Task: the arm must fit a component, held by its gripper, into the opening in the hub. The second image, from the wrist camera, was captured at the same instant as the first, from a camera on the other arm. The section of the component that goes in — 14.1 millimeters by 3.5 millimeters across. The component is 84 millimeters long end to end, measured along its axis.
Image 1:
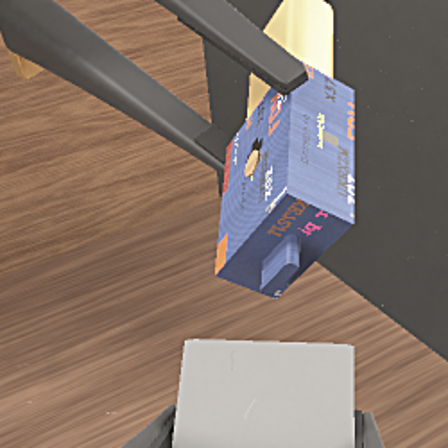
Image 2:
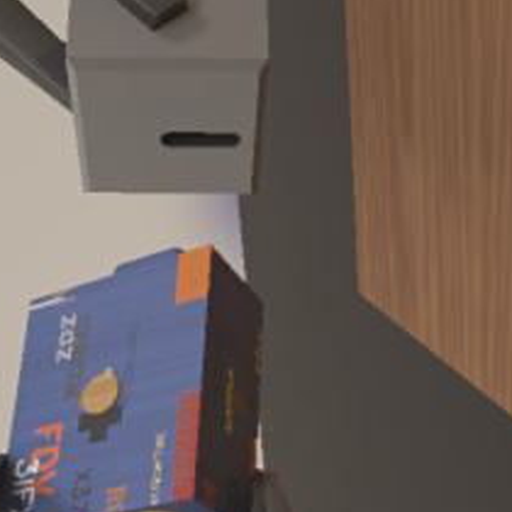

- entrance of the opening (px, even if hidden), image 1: (275, 397)
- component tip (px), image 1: (279, 279)
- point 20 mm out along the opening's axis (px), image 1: (279, 325)
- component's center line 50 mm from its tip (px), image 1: (287, 121)
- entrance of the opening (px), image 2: (200, 139)
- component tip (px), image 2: (150, 261)
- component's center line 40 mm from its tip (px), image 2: (129, 474)
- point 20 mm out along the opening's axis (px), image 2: (200, 229)
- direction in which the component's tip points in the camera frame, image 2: [0.06, -0.90, 0.43]
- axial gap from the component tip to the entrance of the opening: 26.8 mm
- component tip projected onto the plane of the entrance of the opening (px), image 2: (153, 139)
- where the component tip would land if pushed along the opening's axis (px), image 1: (274, 376)

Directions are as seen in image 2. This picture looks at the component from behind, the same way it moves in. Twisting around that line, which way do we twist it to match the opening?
Clockwise.

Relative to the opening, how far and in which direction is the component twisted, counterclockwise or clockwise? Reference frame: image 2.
It's twisted 30.9° counterclockwise.

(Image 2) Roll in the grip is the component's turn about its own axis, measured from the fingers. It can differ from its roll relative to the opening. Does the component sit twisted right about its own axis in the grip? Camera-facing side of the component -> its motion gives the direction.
no

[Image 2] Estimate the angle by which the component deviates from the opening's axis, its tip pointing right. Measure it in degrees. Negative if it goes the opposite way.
3.6

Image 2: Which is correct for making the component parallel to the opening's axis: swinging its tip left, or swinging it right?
left

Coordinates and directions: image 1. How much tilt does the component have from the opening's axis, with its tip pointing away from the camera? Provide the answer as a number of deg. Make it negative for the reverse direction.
3.6

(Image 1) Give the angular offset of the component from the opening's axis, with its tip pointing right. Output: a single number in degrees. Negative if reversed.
0.1

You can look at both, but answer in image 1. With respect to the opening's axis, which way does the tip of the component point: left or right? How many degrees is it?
right, 0.1°
